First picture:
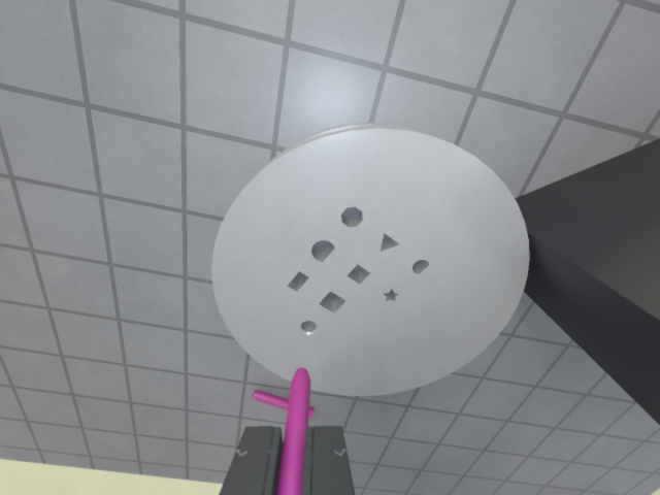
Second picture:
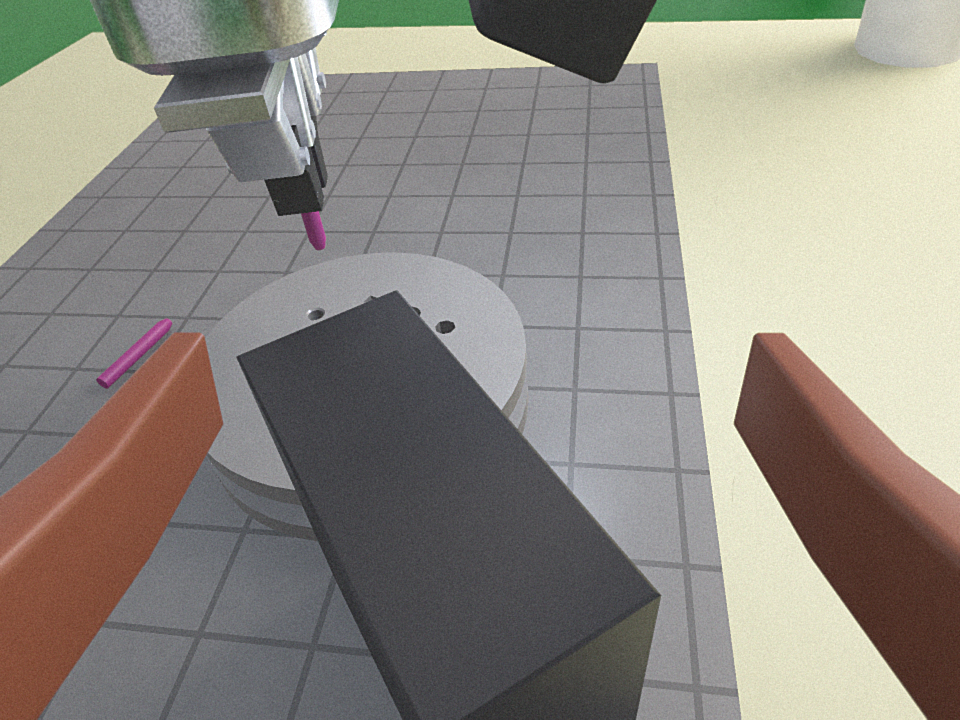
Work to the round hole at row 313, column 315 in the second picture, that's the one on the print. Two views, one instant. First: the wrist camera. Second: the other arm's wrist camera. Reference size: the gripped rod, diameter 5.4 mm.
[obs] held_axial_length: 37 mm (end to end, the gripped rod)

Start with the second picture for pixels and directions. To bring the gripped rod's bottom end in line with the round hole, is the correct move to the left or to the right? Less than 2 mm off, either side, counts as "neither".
Left

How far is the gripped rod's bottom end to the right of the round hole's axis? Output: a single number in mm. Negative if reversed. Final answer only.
+8

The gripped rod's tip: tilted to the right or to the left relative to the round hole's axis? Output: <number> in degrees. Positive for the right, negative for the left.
0

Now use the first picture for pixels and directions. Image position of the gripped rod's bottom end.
[302, 371]

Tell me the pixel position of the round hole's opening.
[308, 327]

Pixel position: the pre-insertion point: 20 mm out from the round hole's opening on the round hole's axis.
[304, 371]

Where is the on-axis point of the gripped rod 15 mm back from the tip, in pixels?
[297, 424]

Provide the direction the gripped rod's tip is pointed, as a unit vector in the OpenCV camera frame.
[-0.01, -0.46, 0.89]

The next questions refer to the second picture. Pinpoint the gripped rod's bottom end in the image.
[320, 247]

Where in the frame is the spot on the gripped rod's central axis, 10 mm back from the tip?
[312, 220]

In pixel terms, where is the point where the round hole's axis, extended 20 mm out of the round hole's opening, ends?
[300, 267]

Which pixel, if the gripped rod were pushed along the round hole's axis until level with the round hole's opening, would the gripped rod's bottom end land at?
[338, 311]

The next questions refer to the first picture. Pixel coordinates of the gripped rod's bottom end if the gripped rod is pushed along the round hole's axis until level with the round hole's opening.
[308, 310]
